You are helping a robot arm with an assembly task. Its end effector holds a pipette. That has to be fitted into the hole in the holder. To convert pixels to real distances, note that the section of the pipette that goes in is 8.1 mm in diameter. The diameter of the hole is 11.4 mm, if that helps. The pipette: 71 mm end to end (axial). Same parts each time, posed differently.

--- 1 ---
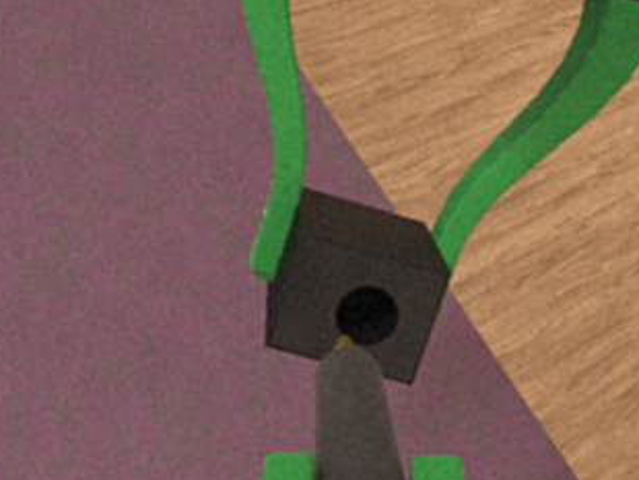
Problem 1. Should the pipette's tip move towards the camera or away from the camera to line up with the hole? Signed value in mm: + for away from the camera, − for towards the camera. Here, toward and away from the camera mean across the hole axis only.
+1

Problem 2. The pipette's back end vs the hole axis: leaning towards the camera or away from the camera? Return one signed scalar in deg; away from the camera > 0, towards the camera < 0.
-6

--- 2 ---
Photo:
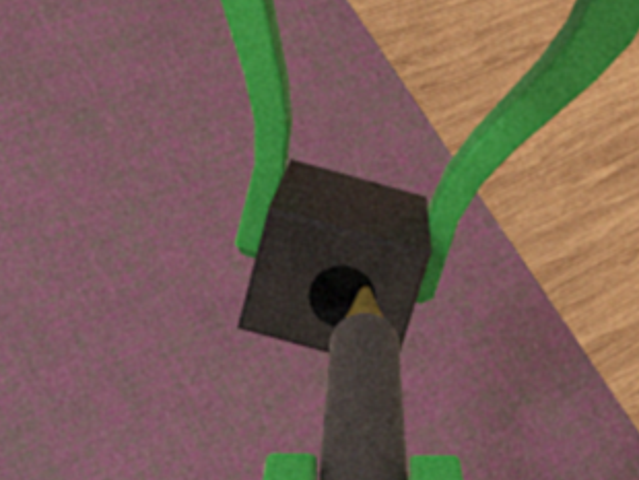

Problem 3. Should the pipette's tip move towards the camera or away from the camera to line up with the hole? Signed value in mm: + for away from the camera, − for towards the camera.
+2

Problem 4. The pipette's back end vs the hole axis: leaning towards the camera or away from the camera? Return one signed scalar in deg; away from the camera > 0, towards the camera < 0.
+1
